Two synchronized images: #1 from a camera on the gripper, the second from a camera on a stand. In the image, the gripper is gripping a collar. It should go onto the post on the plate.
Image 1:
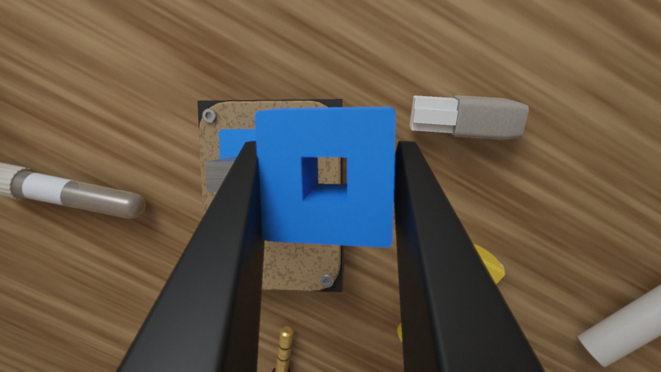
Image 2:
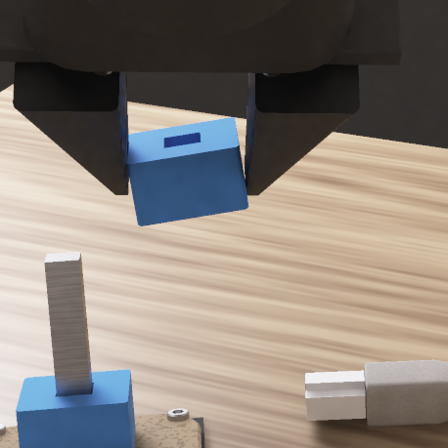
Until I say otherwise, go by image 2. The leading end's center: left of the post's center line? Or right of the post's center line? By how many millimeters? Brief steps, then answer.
Leading end at (192, 201), post at (62, 256)
Gap along the axis ≈ 10.1 mm
Pushed straight on, it lands at (195, 242)
Its miss has a component of 133.9 px right
Scale that way ≈ 4.24 px/mm
Offset = 133.9 / 4.24 = 31.6 mm
Final answer: Right, 31.6 mm
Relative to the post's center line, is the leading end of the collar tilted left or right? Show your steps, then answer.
Leading end at (192, 201)
10 mm back along its center line: (185, 161)
If it were straight, that would be at (189, 160)
The difference has a component of 3.9 px left
At about 4.23 px/mm, that's 3.9 / 4.23 = 0.9 mm
Its rear end leans asin(0.9 / 10) = 5° that way, so its leading end points right
Final answer: Right
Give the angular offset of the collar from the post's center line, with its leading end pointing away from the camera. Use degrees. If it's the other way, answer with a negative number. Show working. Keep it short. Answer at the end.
If it were straight, the collar would be seen about 78° from end-on
It's seen about 72° from end-on
Its rear end leans 78 - 72 = 6° toward the camera, so its leading end points away from the camera
Final answer: 6
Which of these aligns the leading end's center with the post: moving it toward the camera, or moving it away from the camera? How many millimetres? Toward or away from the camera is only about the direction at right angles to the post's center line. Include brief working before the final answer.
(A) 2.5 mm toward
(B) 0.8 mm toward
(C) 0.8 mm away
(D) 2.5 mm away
Image 2: leading end at (192, 201), post at (62, 256)
Image 1: leading end at (336, 165), post at (220, 176)
Let g be the gap along the axis, d the offset away from image 2's camera, and s the offset to the right in image 2
s ≈ 31.6 mm
In image 2 it looks 10.2 mm out along the axis: 0.97 g + 0.23 d - 0.01 s = 10.2
In image 1 it looks 5.2 mm across the axis (down is positive): -0.97 d + 0.24 s = 5.2
Solving: g = 10.3 mm, d = 2.5 mm
Final answer: A
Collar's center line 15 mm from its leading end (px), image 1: (324, 179)
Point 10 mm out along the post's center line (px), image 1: (205, 181)
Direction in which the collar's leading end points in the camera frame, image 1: [0.17, -0.24, 0.96]
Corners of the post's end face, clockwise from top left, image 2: (46, 254), (80, 251), (79, 259), (44, 262)
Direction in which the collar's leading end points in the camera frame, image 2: [0.15, 0.95, 0.27]
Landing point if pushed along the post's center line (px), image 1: (339, 162)
